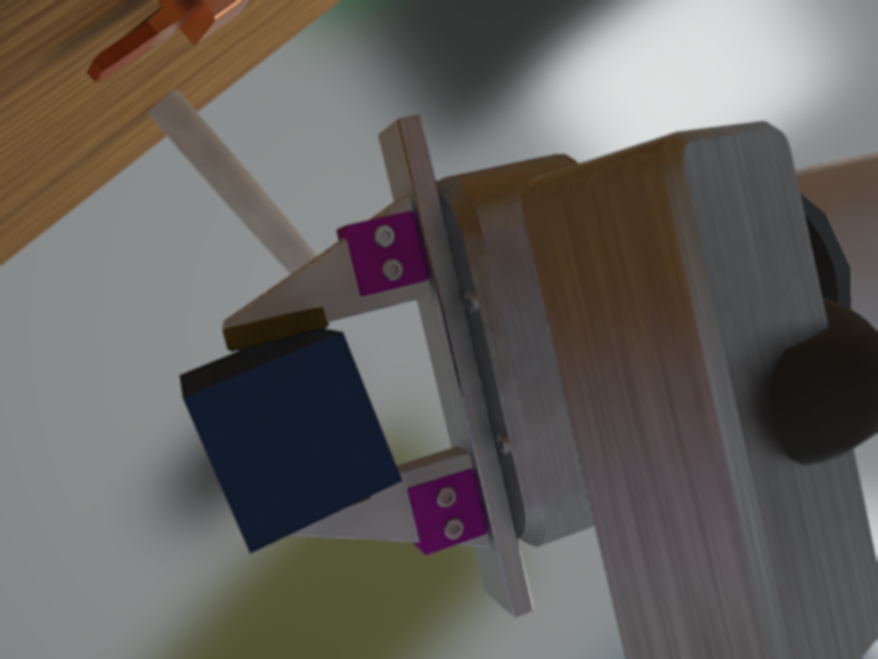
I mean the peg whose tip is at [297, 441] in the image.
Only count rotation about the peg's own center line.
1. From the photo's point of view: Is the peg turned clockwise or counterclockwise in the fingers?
counterclockwise

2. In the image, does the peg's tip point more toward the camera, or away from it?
toward

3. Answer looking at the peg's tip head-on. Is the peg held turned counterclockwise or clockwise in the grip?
counterclockwise
